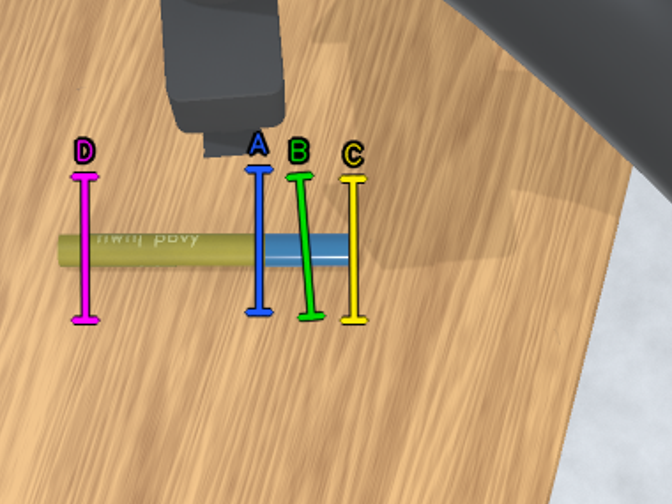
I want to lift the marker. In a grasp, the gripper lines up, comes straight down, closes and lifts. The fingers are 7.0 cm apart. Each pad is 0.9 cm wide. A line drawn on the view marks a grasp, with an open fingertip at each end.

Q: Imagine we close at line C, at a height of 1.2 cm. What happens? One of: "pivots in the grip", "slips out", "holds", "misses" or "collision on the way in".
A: slips out
